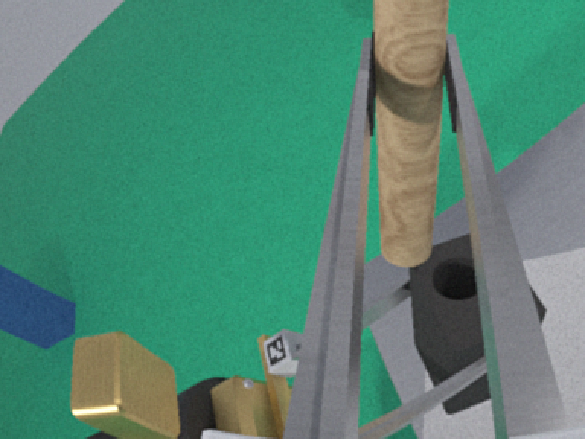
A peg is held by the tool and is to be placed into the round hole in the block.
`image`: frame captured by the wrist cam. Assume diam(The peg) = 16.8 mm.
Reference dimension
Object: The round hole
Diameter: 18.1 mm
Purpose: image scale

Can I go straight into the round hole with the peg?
No. Swing the peg's back end 3.1° left, pivoting on its tip. Shift the peg 17 mm right and 7 mm towards the camera. Then guide it straight in.
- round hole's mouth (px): [458, 278]
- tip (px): [406, 246]
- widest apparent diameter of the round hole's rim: 54 px
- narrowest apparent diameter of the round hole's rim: 43 px
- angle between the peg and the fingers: 92.1°
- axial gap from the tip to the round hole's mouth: 10 mm
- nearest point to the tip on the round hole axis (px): [459, 262]
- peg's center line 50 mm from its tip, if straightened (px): [398, 137]
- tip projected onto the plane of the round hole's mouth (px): [407, 262]
